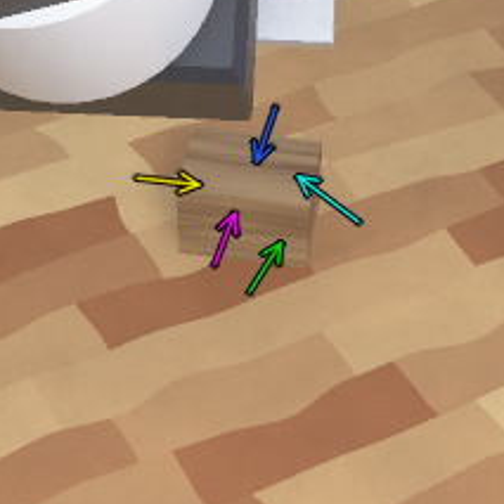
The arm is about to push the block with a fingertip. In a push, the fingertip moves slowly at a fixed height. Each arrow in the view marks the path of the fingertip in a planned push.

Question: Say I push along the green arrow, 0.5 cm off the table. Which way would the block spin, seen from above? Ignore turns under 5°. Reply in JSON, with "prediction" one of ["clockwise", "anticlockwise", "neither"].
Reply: {"prediction": "anticlockwise"}
